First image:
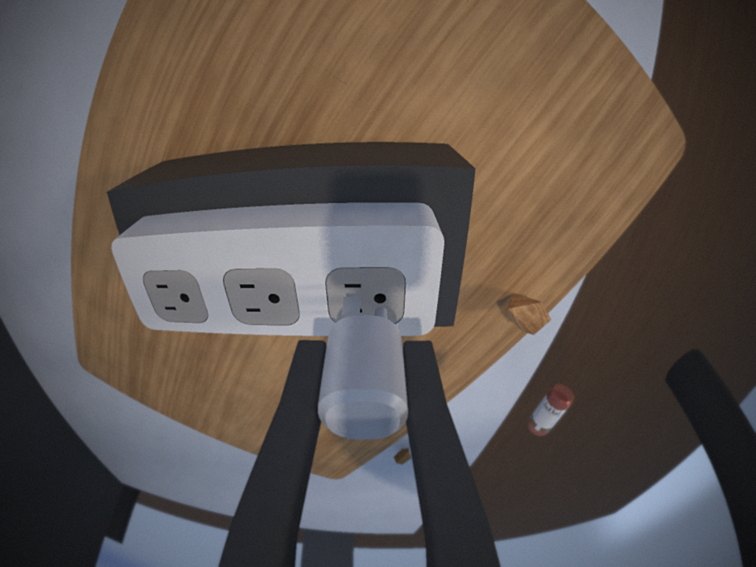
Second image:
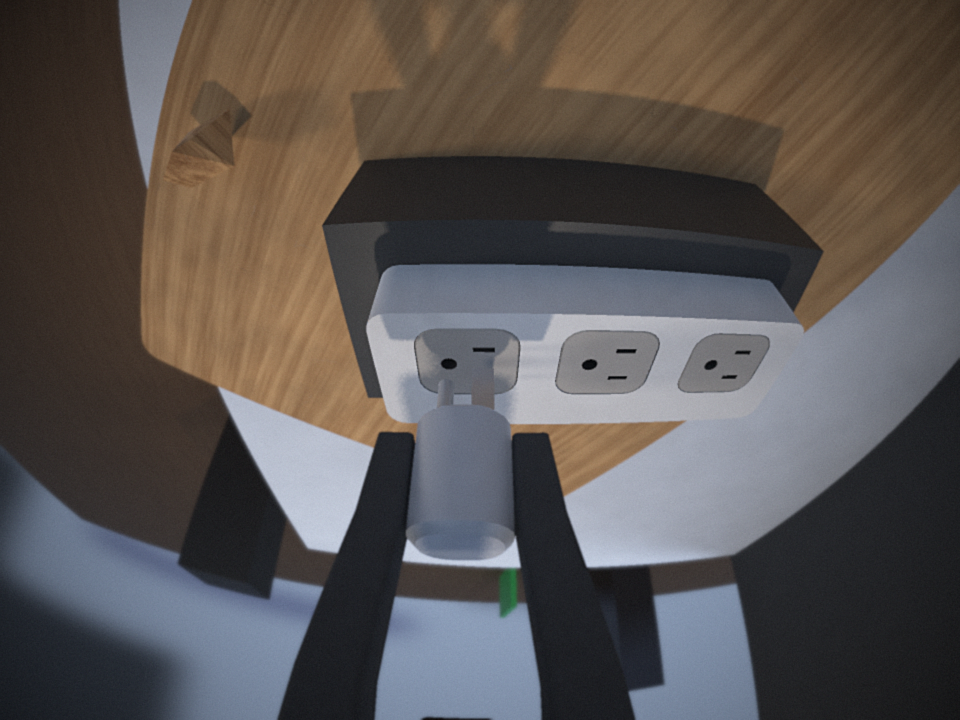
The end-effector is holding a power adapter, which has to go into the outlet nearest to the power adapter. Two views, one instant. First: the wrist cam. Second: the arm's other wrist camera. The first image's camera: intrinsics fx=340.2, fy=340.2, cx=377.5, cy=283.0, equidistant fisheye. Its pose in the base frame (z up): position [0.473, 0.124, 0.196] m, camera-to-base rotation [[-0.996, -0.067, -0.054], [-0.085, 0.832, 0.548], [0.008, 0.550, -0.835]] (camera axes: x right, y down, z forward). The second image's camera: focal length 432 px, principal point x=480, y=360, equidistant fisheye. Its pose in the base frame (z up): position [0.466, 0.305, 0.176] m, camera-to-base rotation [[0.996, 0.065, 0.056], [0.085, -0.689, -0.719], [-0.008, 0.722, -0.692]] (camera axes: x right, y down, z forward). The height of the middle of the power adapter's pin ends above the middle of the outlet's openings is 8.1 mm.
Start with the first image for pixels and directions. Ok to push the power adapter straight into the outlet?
Yes. It's lined up and straight, so slide it straight in.
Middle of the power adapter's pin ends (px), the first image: x=365, y=310
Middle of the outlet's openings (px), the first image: x=365, y=298
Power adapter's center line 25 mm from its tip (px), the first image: x=364, y=356
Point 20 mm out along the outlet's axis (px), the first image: x=364, y=330
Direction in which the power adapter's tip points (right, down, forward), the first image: [-0.01, -0.55, 0.84]
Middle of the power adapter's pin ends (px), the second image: x=466, y=383
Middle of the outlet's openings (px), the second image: x=467, y=364
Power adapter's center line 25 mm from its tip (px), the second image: x=463, y=454
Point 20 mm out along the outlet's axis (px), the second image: x=465, y=415
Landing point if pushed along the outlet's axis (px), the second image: x=466, y=363
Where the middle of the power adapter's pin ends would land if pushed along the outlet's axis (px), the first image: x=366, y=298
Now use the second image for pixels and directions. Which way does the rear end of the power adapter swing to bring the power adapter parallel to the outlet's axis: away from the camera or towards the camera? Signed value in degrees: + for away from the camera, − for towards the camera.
-0.1
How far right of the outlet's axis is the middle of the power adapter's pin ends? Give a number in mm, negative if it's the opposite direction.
0
